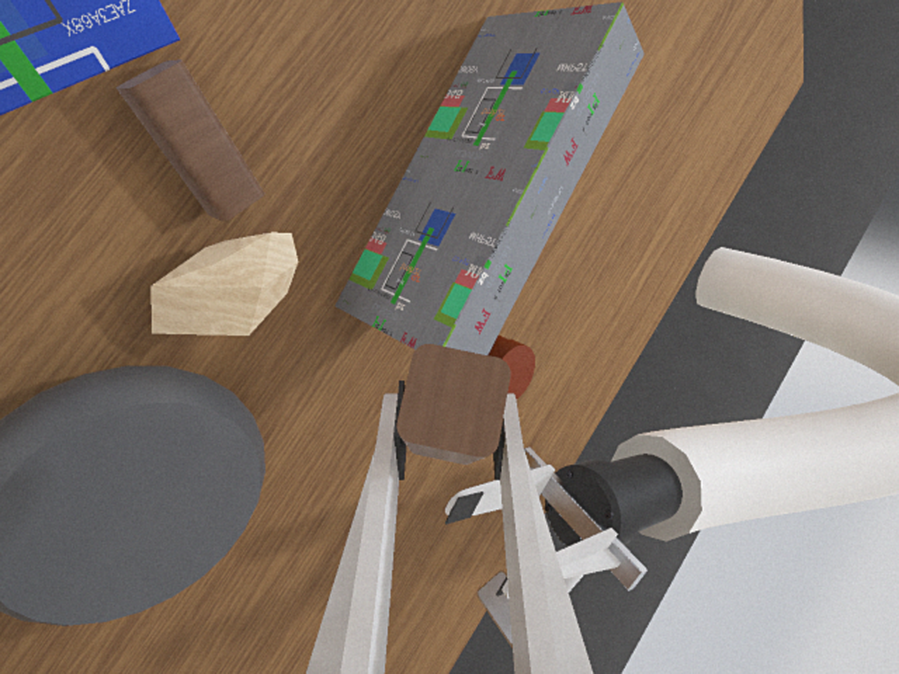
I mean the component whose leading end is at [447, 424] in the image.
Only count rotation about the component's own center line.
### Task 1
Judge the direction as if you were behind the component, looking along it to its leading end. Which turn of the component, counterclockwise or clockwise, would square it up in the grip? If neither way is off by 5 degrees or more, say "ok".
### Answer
Counterclockwise
